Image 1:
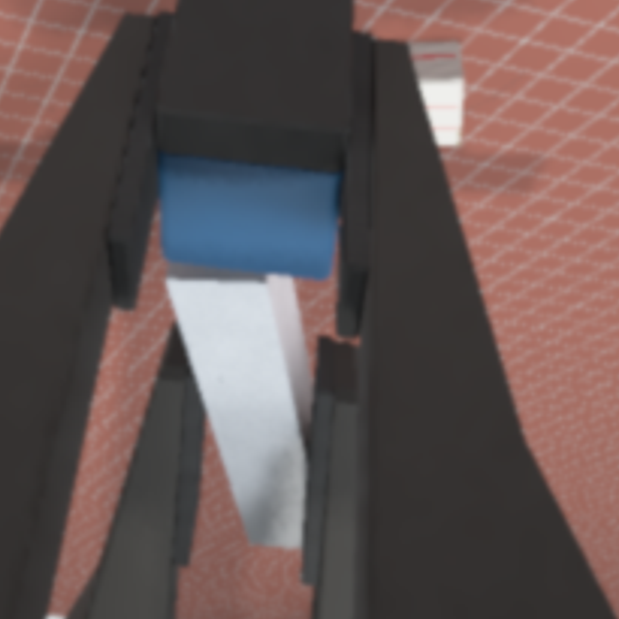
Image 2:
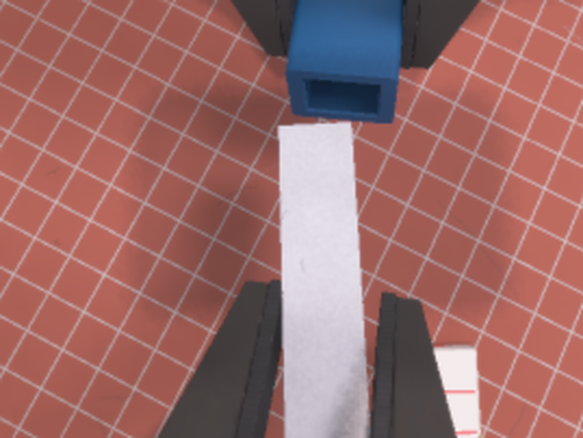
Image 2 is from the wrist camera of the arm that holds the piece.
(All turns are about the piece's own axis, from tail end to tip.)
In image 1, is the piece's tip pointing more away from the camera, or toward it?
toward
